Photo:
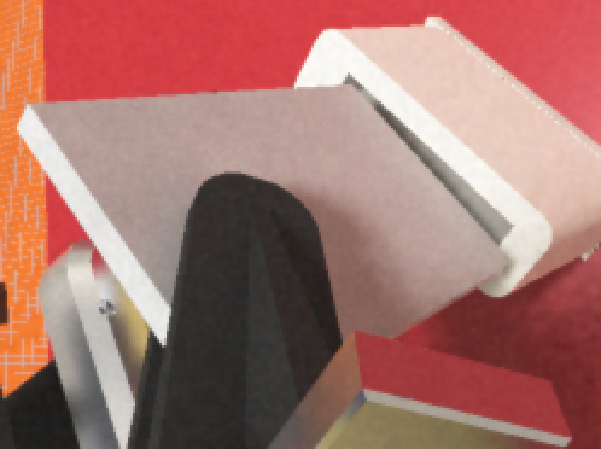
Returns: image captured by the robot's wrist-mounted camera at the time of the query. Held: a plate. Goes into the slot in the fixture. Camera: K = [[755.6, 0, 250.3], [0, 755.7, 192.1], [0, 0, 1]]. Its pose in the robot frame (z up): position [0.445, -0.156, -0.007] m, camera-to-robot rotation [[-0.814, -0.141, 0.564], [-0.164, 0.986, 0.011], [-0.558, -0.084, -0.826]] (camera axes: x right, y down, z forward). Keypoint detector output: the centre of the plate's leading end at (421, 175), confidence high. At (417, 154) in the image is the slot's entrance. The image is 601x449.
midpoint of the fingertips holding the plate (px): (238, 217)
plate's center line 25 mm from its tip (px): (369, 189)
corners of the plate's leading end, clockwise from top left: (352, 84), (513, 261), (496, 275), (339, 99)
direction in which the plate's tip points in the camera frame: [0.62, -0.14, 0.77]
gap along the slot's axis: 6.6 mm
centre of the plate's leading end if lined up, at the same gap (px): (401, 157)
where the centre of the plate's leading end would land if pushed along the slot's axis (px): (436, 171)
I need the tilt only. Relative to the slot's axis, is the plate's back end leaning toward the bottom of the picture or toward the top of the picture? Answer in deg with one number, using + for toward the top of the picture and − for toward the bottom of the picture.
0
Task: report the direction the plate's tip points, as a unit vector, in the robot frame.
[-0.05, -0.23, -0.97]
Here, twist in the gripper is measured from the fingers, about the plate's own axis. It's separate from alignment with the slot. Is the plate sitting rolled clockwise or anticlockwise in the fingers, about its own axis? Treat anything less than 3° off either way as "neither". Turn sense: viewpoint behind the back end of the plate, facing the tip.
clockwise
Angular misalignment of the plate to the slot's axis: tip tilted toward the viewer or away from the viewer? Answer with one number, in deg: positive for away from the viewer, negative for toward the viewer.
9
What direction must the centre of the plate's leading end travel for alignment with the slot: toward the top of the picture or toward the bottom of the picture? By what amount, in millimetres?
5.3 mm up
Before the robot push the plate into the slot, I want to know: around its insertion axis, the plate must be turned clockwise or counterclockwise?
Counterclockwise
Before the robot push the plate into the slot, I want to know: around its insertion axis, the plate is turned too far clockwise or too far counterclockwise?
Too far clockwise
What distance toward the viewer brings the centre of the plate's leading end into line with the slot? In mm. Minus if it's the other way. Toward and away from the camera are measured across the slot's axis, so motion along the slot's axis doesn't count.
-4.2
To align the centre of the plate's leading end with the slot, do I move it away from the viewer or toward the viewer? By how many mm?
4.2 mm away
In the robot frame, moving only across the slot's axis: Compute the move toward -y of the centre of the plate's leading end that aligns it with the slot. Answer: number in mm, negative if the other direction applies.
3.7
